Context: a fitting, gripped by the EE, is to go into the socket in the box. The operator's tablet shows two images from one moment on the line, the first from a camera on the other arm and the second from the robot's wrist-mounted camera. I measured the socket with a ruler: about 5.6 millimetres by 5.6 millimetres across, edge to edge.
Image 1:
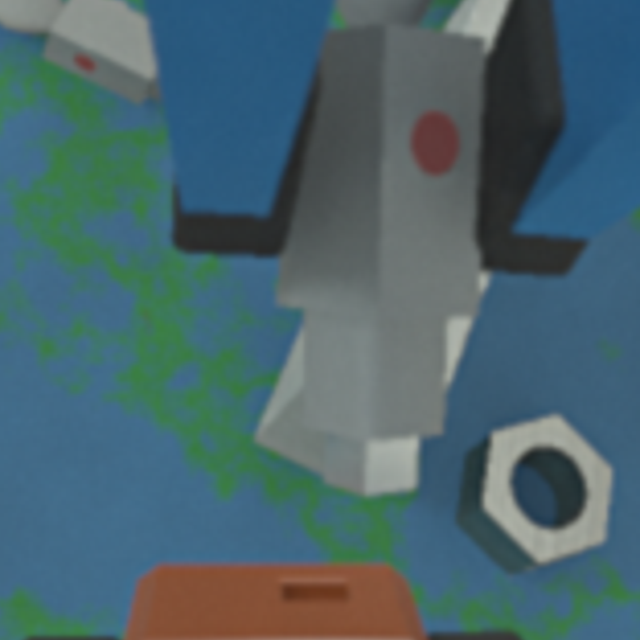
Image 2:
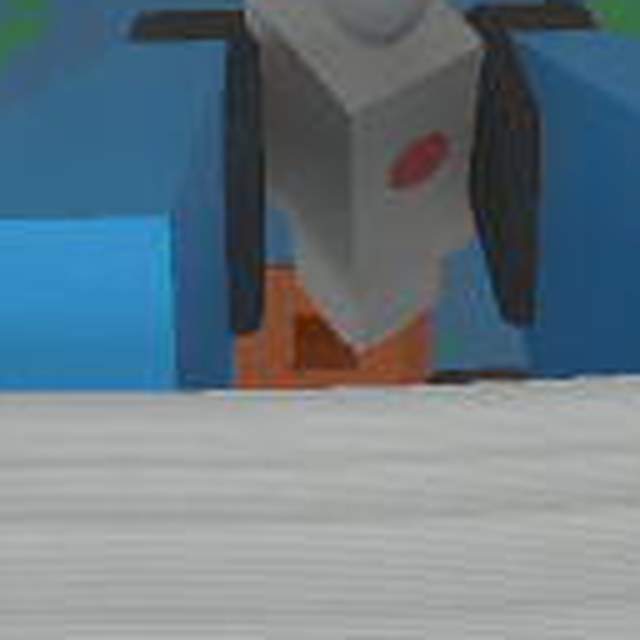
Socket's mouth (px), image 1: x=315, y=590
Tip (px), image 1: x=369, y=486
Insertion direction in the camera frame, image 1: [0.02, 0.96, 0.28]
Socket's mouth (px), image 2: x=323, y=341
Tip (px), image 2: x=367, y=316
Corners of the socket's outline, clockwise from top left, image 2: x=292, y=314, x=356, y=313, x=355, y=368, x=290, y=369
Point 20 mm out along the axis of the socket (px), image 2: x=309, y=215
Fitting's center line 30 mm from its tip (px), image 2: x=363, y=80
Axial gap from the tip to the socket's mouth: 10.1 mm
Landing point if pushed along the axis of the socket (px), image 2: x=371, y=375
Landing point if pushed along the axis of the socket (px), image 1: x=366, y=603
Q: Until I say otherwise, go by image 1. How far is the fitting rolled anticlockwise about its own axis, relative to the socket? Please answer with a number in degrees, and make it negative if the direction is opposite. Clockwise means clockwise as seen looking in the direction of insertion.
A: 34.0
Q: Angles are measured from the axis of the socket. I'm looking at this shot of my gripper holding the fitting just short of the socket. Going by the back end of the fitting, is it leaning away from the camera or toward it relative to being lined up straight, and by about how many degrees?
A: Away from the camera, 2.1°
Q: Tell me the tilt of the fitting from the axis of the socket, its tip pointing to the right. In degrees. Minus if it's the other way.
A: -1.4
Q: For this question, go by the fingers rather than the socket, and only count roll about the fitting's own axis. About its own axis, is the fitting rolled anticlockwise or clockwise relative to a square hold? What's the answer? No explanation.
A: Anticlockwise
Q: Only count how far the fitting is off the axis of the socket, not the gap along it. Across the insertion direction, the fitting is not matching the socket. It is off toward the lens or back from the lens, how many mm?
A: Toward the lens, 3.2 mm.
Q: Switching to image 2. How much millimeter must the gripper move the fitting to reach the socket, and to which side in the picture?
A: 3.8 mm to the left
